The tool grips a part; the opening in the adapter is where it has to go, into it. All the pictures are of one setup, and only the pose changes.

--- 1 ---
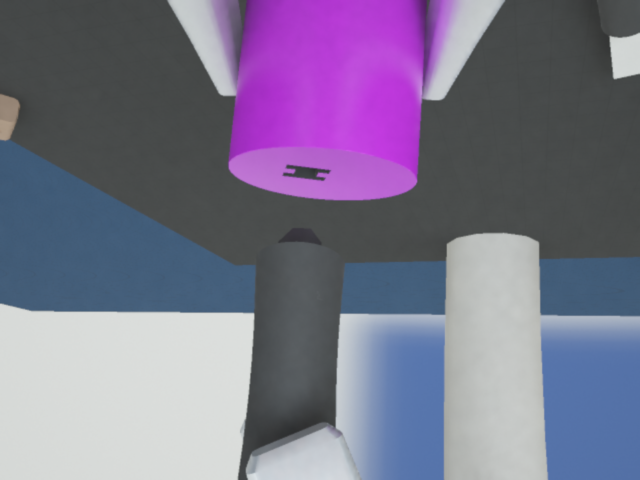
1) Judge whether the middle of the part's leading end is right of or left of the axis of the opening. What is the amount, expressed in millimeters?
0 mm
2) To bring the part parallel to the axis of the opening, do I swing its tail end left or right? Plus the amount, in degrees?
Left, 1°
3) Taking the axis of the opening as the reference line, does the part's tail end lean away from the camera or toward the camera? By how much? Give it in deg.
Toward, 15°
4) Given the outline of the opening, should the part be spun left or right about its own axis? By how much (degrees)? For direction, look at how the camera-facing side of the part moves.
Right, 12°
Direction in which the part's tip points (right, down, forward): [0.04, -0.91, 0.41]

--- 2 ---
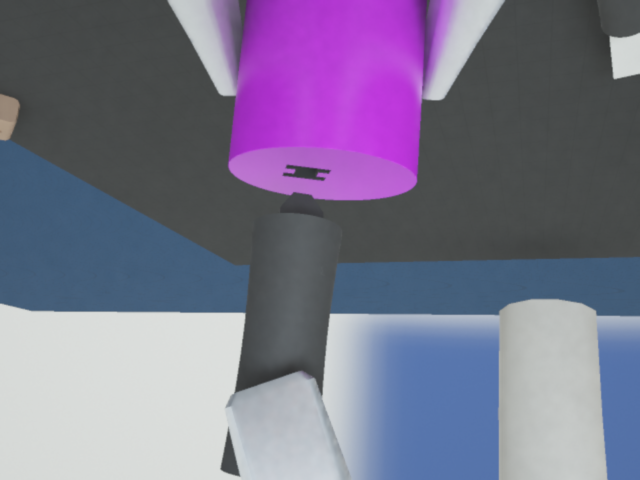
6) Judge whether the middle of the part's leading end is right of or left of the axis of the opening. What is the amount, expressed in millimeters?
0 mm
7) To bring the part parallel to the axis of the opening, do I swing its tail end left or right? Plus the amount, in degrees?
Right, 1°
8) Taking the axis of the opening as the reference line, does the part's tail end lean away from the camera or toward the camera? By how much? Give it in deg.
Toward, 5°
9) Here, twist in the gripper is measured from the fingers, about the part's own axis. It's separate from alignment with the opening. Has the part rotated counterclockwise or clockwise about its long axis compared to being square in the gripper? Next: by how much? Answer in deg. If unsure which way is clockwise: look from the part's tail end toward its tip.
Clockwise, 8°
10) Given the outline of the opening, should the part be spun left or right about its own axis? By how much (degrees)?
Left, 1°
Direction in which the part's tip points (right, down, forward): [0.10, -0.96, 0.25]

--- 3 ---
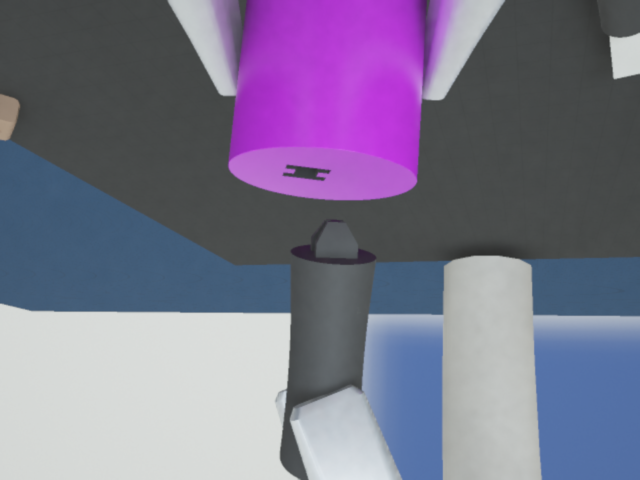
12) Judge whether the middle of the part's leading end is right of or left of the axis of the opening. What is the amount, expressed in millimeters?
Right, 5 mm
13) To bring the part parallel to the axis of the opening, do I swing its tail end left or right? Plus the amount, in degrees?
Left, 1°
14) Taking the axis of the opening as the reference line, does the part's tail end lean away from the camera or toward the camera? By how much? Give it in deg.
Away, 19°
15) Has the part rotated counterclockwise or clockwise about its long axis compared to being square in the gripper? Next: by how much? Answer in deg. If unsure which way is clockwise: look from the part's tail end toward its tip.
Counterclockwise, 1°
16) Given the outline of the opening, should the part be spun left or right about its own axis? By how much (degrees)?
0°
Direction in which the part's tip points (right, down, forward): [0.06, -0.98, -0.17]

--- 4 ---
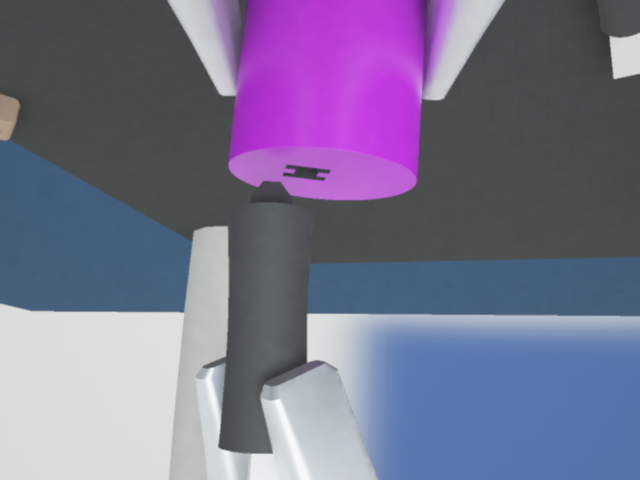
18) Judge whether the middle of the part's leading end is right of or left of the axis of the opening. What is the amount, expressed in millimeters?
Left, 5 mm
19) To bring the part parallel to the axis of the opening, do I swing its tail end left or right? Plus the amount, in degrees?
Left, 4°
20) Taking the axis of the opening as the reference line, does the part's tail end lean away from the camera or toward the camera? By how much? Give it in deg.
Toward, 2°
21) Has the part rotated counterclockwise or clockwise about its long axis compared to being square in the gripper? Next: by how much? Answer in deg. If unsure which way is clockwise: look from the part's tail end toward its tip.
Counterclockwise, 31°
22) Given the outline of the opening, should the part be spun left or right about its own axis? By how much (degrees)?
Right, 2°
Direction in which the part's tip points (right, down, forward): [0.01, -0.98, 0.20]

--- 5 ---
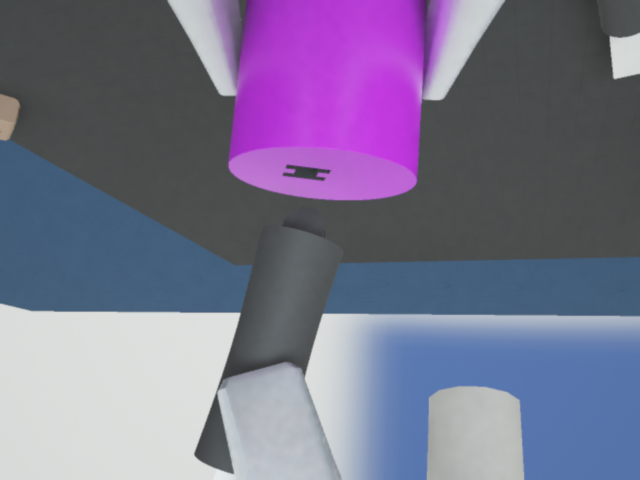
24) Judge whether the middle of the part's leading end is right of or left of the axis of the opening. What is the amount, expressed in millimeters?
Right, 1 mm
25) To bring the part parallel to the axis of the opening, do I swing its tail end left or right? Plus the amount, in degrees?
Right, 11°
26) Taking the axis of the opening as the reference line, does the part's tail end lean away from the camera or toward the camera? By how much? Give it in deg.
Toward, 2°
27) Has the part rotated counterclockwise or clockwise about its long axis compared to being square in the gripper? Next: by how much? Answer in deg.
Counterclockwise, 10°
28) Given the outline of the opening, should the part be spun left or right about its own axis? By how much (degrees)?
Right, 12°
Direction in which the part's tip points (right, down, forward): [0.26, -0.95, 0.19]

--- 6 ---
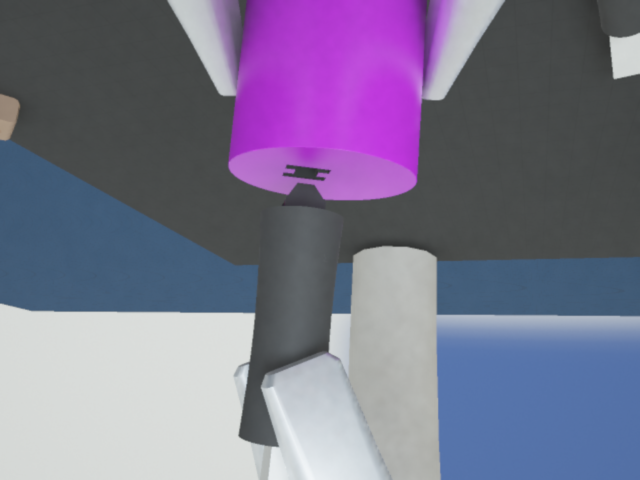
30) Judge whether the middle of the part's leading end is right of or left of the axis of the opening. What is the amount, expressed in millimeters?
0 mm
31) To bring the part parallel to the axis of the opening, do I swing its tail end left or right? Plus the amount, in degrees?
0°
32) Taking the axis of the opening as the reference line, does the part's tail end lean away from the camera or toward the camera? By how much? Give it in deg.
0°
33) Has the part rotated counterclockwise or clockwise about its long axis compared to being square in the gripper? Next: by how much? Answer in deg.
Counterclockwise, 10°
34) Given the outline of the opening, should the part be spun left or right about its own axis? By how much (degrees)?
0°
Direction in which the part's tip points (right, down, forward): [0.08, -0.98, 0.16]

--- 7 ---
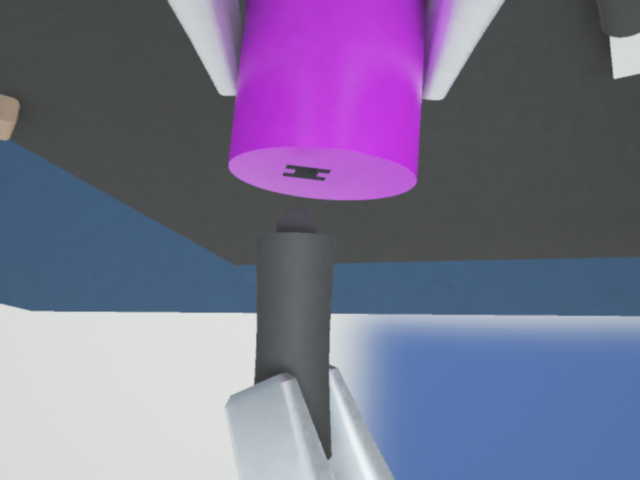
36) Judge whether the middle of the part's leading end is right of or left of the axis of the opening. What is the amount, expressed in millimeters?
Left, 1 mm
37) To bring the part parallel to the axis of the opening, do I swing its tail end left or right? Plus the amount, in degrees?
Left, 3°
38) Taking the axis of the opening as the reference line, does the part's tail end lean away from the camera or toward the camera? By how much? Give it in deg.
Away, 3°
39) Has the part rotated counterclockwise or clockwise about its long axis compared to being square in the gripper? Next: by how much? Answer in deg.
Clockwise, 24°
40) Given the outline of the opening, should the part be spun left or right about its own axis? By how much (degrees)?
Right, 6°
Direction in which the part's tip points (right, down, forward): [0.02, -0.99, 0.11]

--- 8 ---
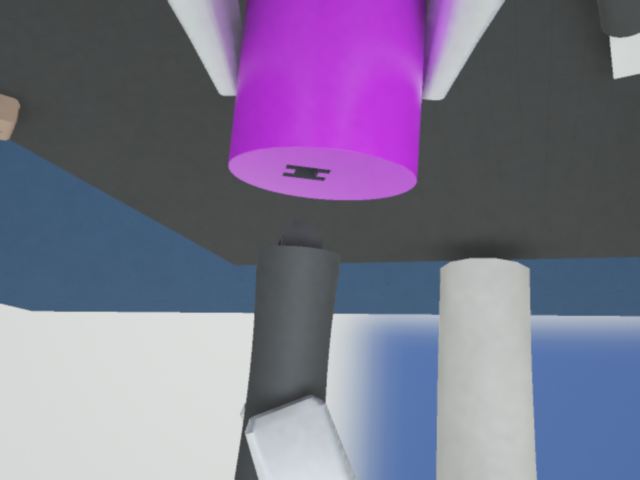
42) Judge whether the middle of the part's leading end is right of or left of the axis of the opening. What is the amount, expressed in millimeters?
0 mm
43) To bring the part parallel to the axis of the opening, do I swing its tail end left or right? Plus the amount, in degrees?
0°
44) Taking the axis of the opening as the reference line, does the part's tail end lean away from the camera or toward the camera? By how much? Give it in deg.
0°
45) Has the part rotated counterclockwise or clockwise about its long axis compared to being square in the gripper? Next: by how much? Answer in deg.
0°
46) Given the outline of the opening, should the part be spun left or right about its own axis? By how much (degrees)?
0°
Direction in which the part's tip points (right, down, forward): [0.08, -0.98, 0.17]
